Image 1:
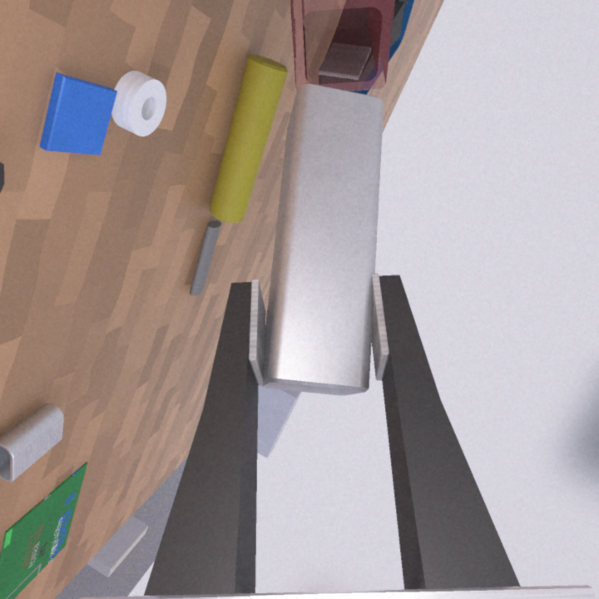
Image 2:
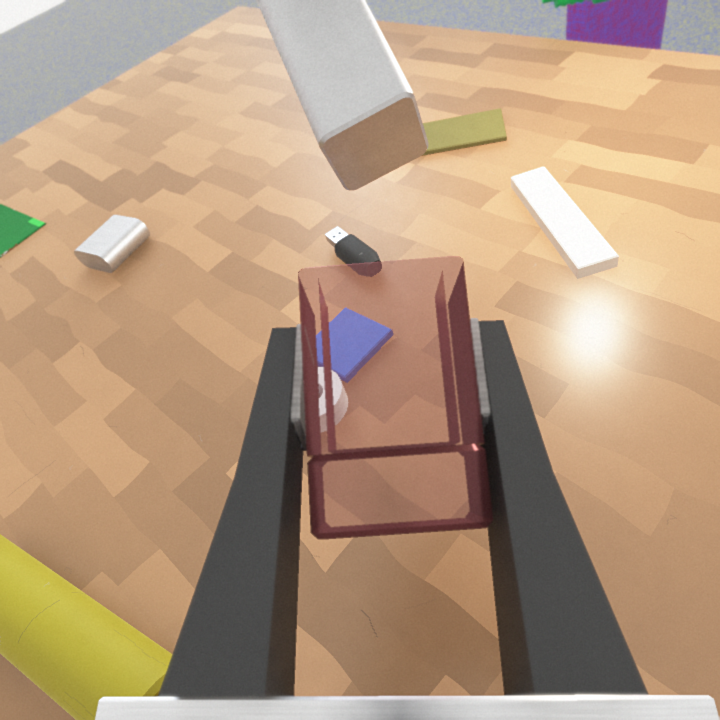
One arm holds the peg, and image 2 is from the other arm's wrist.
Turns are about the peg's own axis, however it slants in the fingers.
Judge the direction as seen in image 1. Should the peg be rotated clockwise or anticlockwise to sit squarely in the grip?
Anticlockwise
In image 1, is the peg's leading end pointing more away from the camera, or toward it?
Away
